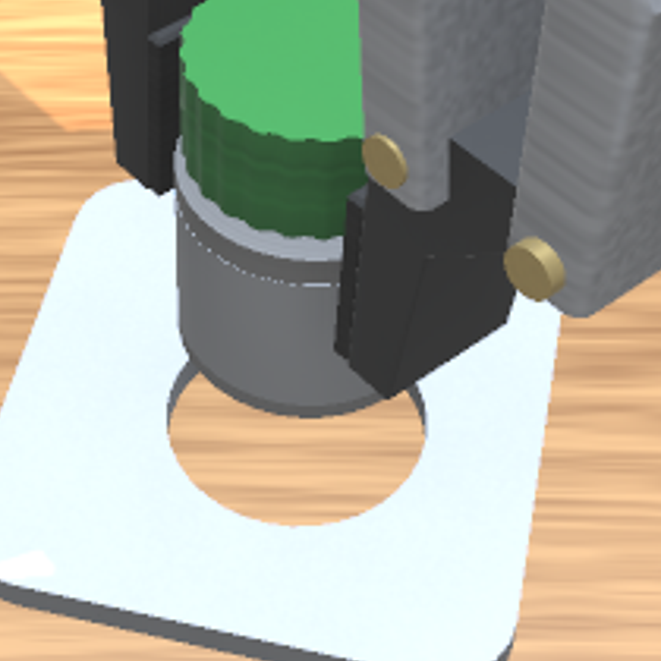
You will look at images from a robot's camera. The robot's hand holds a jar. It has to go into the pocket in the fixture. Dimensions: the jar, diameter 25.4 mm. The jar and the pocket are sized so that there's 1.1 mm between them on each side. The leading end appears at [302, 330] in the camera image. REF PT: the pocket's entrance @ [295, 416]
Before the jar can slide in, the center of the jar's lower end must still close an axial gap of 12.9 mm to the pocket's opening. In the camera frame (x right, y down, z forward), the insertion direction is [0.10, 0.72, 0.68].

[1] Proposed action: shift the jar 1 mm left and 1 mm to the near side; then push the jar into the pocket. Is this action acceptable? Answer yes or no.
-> Yes. It's already straight, so go ahead.
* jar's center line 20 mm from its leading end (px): [309, 193]
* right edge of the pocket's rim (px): [426, 418]
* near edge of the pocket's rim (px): [295, 526]
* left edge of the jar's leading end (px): [197, 327]
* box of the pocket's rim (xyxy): [167, 316, 426, 525]
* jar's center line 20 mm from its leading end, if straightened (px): [302, 196]
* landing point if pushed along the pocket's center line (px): [302, 407]
